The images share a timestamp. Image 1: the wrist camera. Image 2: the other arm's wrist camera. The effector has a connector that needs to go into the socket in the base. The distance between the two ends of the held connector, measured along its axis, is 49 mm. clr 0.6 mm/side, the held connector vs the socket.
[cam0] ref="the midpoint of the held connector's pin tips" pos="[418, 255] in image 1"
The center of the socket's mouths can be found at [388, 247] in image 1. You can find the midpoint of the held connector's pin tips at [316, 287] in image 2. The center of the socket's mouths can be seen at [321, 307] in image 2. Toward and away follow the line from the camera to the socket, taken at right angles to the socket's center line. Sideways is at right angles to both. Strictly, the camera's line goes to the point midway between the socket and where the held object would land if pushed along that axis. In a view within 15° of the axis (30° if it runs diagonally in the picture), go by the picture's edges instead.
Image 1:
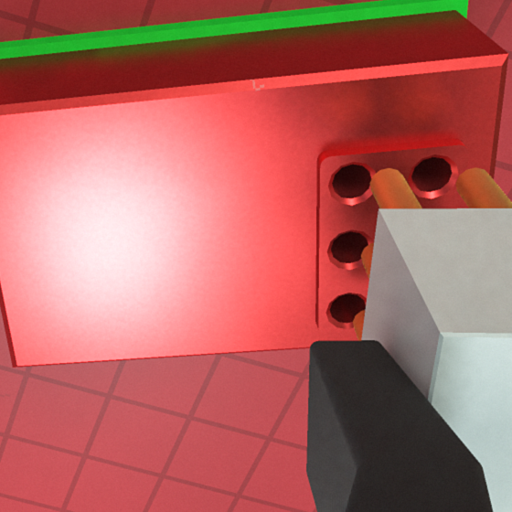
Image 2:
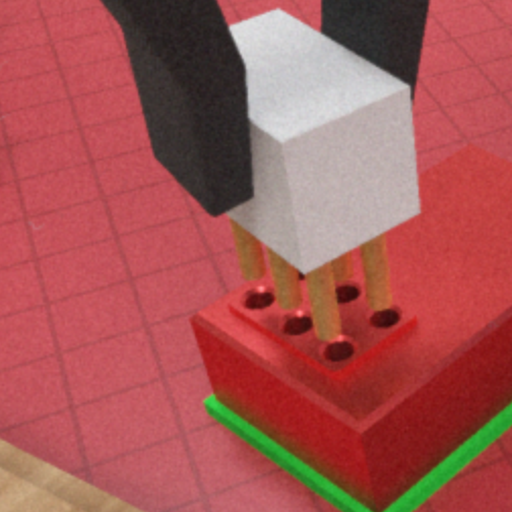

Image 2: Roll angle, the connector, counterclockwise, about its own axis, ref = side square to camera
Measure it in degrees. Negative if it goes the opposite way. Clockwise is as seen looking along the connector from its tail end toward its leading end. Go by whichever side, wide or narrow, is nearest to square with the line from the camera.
30
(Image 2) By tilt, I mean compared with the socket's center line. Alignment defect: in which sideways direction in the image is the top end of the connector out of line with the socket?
Right
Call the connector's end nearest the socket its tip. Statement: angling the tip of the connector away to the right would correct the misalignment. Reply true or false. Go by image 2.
true
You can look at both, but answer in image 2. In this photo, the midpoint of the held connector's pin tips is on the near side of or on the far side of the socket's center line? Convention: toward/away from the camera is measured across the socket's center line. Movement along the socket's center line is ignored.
Near side
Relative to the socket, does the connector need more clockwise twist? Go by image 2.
No.
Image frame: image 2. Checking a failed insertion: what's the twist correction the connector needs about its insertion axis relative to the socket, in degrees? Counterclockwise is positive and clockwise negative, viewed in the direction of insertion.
5°
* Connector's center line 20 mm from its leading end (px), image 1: [457, 329]
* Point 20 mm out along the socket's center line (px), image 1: [425, 318]
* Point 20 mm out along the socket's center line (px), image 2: [303, 228]
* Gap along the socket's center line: 8.3 mm
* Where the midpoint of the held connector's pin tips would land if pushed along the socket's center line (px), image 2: [323, 318]
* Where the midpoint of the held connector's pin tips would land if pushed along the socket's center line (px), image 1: [403, 229]
